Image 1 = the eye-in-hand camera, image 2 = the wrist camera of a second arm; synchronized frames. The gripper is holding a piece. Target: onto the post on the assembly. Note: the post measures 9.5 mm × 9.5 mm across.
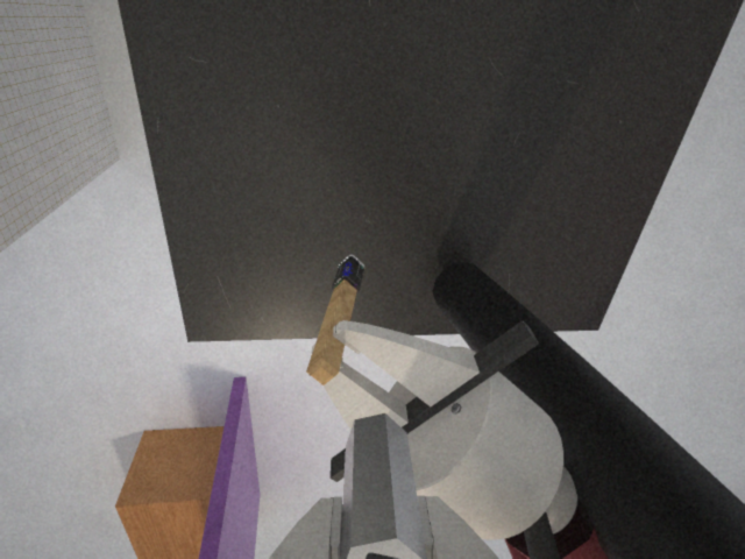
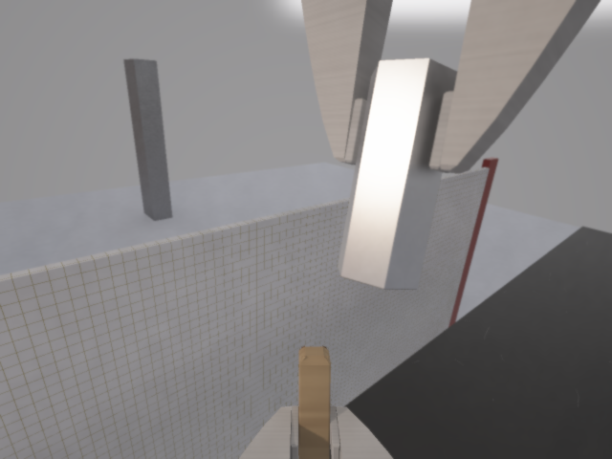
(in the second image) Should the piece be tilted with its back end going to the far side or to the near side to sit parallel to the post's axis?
Near side
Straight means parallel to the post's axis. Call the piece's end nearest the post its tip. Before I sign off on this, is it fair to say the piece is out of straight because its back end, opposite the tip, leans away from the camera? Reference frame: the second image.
Yes
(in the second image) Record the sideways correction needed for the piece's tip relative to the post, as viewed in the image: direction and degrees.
Right, 8.7°
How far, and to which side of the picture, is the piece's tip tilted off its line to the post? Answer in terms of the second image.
8.7° to the left
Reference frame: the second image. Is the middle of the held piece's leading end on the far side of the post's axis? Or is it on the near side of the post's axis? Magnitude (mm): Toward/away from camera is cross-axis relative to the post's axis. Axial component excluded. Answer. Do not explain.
16.4 mm to the near side
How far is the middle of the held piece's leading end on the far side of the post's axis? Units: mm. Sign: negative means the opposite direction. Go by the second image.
-16.4
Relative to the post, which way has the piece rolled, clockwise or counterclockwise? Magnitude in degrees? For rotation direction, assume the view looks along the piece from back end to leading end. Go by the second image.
28.4° counterclockwise
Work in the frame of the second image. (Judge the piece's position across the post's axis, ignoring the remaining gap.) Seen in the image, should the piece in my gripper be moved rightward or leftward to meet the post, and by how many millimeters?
Leftward, 15.8 mm
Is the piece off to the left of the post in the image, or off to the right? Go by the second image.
It's off to the right.
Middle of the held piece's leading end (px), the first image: (376, 438)
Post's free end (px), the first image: (321, 375)
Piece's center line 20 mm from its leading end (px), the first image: (378, 483)
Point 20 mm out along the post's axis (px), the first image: (311, 410)
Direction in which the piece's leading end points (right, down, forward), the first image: [-0.01, -0.30, 0.95]
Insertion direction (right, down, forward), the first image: [0.07, -0.43, 0.90]
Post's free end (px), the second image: (314, 350)
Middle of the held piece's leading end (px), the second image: (375, 278)
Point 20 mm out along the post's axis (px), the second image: (314, 288)
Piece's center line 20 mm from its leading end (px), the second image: (391, 195)
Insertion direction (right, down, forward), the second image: [0.00, 0.98, 0.17]
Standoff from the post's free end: 28.3 mm
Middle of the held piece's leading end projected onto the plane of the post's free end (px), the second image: (371, 385)
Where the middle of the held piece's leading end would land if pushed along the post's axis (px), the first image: (380, 383)
